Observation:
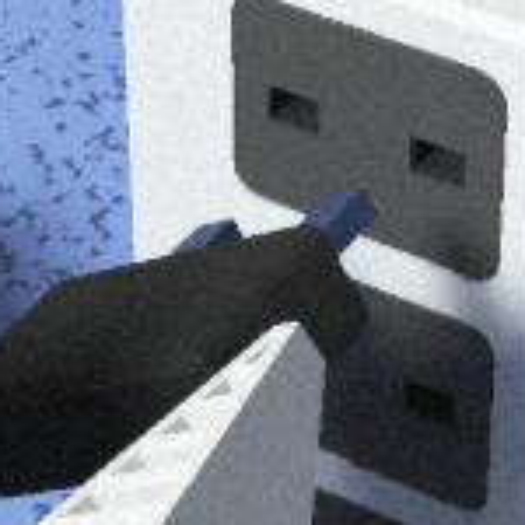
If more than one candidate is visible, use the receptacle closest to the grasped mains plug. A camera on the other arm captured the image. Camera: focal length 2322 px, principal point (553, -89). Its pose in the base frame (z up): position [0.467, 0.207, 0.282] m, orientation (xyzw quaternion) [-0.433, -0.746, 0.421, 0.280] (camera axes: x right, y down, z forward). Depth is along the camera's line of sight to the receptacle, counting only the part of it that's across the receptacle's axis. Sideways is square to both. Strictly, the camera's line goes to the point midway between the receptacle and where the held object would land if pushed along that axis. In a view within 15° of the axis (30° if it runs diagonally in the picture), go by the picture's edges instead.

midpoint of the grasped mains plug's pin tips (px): (287, 217)
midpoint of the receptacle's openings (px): (364, 138)
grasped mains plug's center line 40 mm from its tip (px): (100, 413)
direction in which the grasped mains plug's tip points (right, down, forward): [0.43, -0.44, 0.79]
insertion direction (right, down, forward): [0.47, -0.41, 0.78]
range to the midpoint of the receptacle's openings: 30.4 cm
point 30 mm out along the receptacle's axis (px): (231, 260)
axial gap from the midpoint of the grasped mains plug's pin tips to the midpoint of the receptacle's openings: 17.7 mm
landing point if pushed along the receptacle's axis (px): (363, 147)
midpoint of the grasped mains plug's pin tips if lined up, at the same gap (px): (288, 207)
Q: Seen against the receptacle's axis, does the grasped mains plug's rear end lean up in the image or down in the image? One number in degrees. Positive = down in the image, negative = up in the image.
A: 3
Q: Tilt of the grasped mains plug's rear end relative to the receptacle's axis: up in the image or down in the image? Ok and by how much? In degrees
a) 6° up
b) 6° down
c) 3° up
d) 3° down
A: d
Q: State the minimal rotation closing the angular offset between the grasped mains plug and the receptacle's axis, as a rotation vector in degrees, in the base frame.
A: [0, -1, -3]
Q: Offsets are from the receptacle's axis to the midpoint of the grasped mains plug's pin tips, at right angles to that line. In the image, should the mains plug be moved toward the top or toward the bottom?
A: Top
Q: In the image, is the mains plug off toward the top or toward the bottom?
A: Bottom
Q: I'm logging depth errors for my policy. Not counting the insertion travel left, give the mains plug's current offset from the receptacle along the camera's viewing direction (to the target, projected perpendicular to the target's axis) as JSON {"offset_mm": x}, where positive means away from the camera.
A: {"offset_mm": 1.3}
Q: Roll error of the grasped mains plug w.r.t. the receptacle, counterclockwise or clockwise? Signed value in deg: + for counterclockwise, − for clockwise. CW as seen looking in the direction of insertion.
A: 32
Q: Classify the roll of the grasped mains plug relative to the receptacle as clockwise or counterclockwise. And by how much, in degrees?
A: counterclockwise, 32°
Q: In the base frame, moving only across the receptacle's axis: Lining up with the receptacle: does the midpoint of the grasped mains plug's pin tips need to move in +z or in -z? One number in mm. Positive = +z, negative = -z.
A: 1.6
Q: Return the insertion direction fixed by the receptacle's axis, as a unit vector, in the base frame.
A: [-1.00, 0.00, 0.00]
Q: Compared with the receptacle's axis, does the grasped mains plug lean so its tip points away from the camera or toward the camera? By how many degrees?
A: away, 1°
